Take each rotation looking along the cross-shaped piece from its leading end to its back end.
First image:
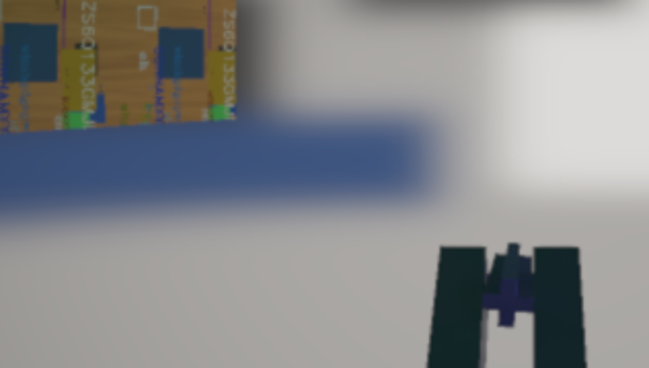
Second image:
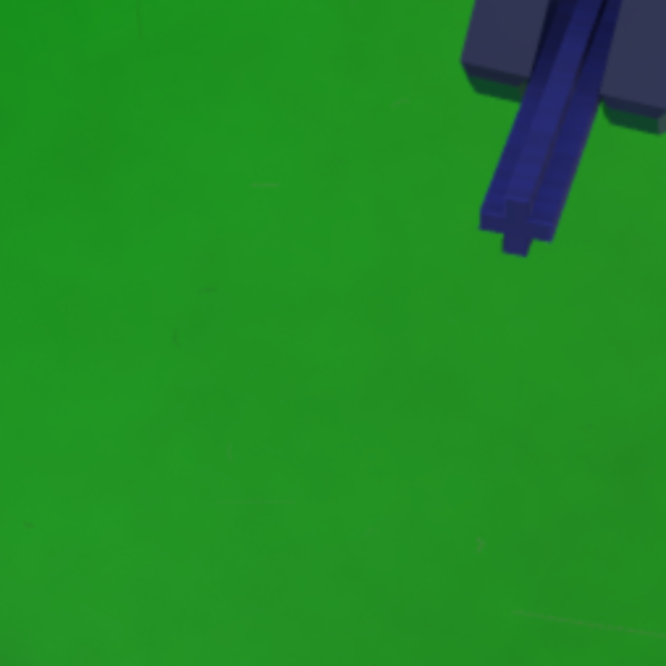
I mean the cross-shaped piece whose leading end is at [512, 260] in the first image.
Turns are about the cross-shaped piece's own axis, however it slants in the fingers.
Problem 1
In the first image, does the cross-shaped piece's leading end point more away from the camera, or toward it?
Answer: Away

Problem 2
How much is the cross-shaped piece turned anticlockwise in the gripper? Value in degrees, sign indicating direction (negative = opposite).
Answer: 4
